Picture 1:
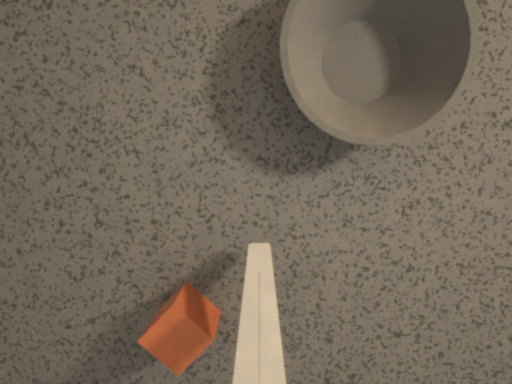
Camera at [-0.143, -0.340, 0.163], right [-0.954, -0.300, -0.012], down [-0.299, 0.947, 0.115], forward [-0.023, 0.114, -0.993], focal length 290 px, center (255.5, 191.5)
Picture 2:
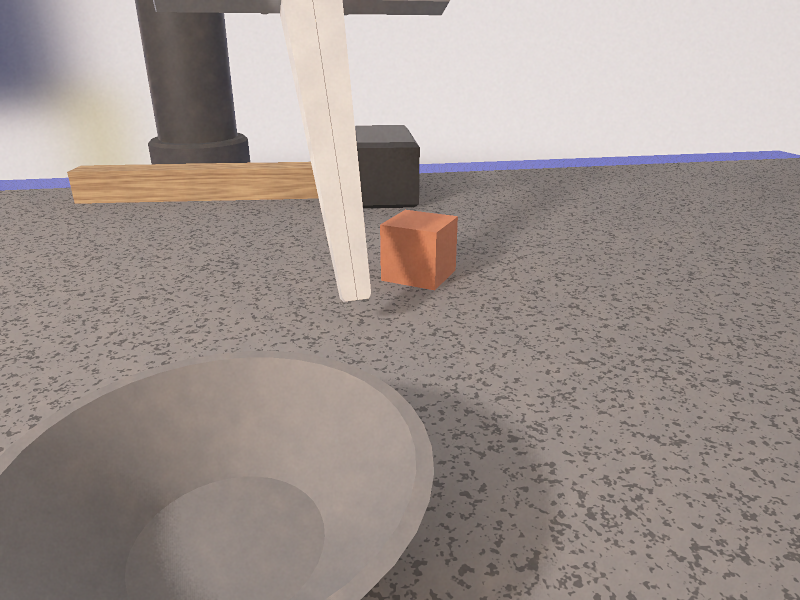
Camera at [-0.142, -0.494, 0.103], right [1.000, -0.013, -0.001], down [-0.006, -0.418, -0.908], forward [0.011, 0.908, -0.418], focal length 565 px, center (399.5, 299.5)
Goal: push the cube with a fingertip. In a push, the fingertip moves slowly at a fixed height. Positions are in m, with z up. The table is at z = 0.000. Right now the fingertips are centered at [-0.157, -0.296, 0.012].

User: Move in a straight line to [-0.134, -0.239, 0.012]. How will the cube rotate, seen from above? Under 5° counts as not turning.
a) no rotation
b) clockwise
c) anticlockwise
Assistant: b

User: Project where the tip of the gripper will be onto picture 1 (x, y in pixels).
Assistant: [189, 328]

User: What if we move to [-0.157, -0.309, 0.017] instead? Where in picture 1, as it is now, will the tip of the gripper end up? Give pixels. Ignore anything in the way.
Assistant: [267, 224]
